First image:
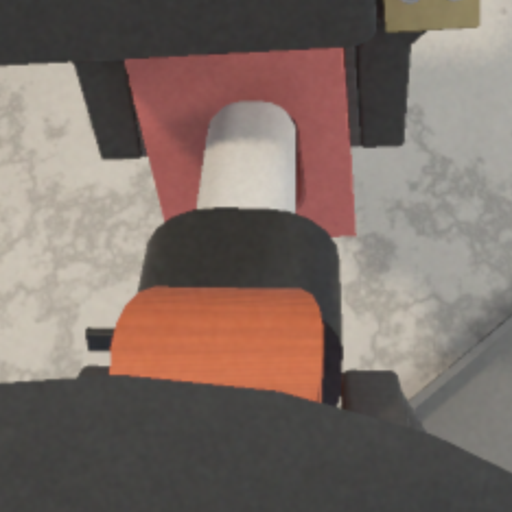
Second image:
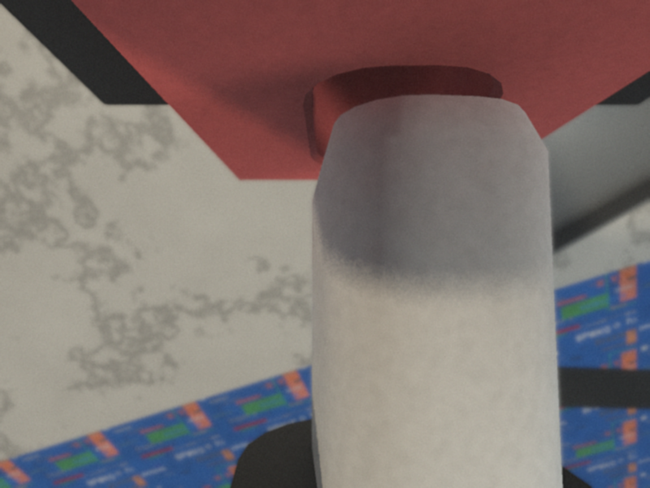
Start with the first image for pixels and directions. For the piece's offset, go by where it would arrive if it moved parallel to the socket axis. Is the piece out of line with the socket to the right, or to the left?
left
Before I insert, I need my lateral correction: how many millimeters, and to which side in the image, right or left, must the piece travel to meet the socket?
1 mm, right
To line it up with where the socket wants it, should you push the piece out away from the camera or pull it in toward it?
Push out
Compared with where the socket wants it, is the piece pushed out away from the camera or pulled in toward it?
Pulled in
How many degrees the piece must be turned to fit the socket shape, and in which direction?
5° counterclockwise
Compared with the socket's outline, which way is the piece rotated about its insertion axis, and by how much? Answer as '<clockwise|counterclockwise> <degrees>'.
clockwise 5
